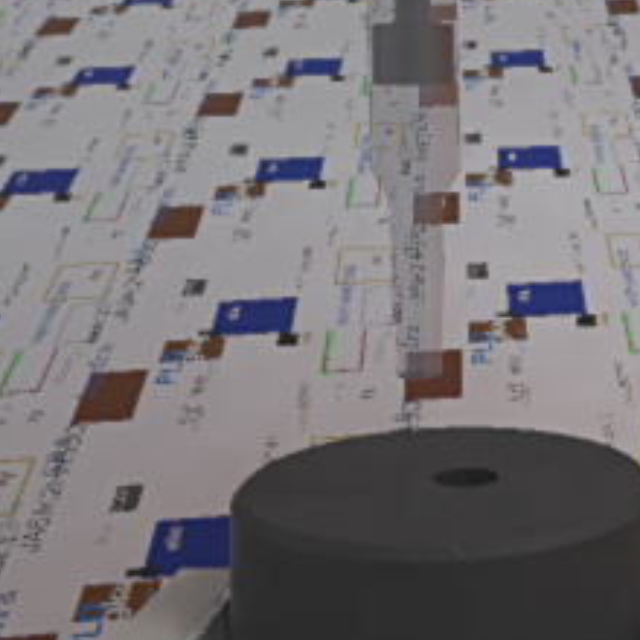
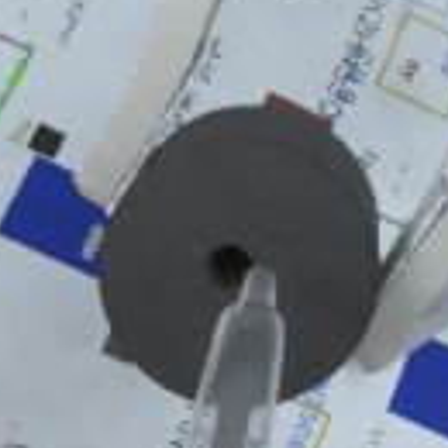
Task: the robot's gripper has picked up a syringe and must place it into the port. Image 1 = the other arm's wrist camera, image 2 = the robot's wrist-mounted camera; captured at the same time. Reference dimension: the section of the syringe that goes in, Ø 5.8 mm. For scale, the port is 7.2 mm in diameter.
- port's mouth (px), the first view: (466, 477)
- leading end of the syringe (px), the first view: (419, 374)
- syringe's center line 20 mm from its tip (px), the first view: (416, 182)
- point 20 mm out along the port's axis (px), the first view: (465, 292)
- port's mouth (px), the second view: (229, 266)
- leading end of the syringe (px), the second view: (260, 281)
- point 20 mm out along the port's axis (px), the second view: (215, 308)
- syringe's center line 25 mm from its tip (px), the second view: (248, 343)
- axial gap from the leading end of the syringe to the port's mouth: 12.0 mm
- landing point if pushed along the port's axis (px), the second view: (267, 258)
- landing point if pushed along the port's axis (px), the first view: (420, 489)
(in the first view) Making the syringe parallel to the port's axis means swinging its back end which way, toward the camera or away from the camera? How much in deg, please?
0°
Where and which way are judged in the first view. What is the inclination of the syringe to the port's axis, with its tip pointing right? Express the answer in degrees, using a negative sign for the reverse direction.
+1
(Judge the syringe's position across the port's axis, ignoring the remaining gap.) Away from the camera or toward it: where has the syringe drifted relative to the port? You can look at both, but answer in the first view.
Toward it
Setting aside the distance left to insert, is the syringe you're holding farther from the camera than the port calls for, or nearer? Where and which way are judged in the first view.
Nearer
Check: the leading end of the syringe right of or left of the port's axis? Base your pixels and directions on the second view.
right
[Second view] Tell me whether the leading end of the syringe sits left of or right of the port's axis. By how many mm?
5.3 mm right
